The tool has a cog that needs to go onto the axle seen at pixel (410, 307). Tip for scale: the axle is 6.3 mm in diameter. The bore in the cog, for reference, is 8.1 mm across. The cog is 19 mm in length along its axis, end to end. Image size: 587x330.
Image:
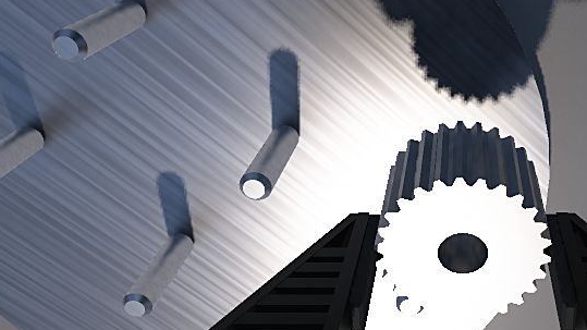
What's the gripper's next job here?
Move the cog 9 mm left and 31 mm farther from the camera. Then guide it straight on.
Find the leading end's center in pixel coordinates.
(462, 187)
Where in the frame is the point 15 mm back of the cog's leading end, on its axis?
(462, 238)
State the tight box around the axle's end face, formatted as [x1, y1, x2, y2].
[400, 299, 420, 314]
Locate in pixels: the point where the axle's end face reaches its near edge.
(410, 299)
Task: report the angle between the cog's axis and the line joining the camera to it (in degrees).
33 degrees
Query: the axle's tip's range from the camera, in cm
13.4 cm
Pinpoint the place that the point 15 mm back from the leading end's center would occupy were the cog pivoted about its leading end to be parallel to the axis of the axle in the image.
(462, 237)
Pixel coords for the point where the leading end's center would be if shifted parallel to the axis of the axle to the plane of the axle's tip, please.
(462, 181)
